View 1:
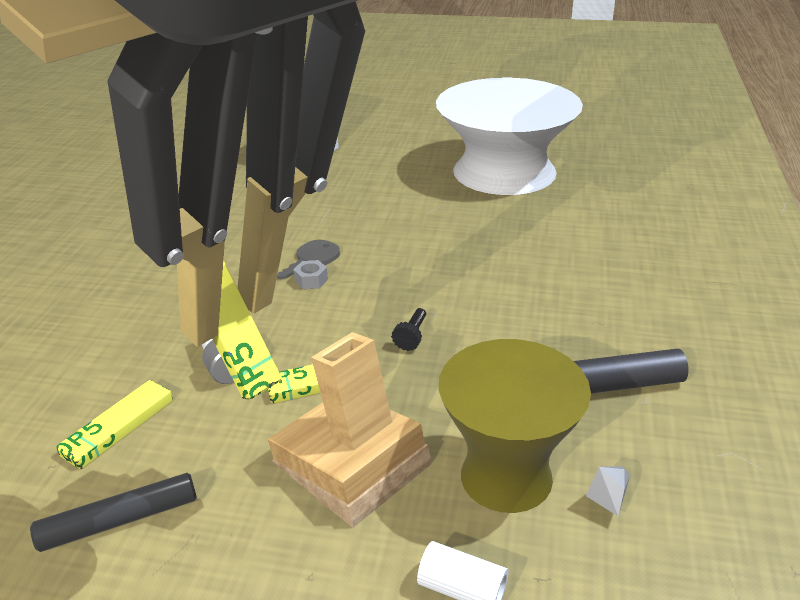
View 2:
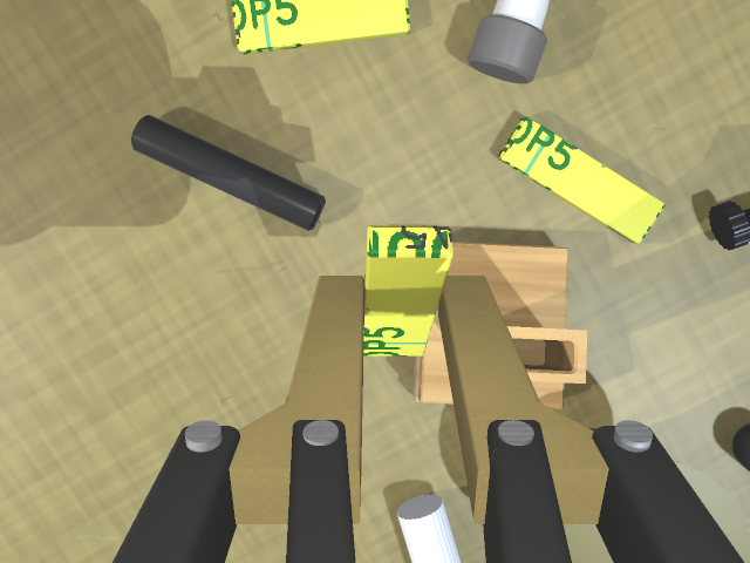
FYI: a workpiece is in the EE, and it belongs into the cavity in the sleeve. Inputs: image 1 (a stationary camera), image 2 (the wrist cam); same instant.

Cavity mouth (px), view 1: (342, 348)
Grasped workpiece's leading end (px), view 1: (263, 390)
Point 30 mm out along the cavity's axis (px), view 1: (325, 278)
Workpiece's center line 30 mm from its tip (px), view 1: (225, 314)
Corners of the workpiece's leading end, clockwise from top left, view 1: (245, 399), (274, 381), (281, 380), (252, 399)
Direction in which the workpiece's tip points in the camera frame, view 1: [0.42, 0.90, 0.15]
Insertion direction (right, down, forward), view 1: [0.18, 0.88, 0.44]
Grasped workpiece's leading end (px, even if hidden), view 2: (392, 345)
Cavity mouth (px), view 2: (542, 354)
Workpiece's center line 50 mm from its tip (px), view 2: (409, 242)
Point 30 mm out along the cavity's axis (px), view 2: (581, 359)
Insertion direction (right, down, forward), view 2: [-0.01, 0.06, 1.00]
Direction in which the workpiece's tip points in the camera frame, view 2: [-0.03, 0.43, 0.90]
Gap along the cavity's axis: 2 mm
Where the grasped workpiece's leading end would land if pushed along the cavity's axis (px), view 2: (391, 344)
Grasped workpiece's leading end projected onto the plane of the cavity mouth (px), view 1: (265, 395)
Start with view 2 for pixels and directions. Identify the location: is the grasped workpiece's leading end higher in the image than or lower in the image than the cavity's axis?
Higher
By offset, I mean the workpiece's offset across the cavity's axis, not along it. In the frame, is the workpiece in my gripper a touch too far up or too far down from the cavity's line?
up
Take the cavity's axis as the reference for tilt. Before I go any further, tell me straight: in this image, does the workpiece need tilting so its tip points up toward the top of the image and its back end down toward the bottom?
Yes
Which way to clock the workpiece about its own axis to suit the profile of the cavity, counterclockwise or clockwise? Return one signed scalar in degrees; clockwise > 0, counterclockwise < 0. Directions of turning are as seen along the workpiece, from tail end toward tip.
+3
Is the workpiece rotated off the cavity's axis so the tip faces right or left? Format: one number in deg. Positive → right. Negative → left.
-1
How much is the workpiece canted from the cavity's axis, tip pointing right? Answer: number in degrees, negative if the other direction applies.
-1
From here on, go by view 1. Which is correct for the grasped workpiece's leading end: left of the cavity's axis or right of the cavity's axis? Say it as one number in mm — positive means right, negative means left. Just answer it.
-32
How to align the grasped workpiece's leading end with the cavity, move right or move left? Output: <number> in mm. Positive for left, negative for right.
-32
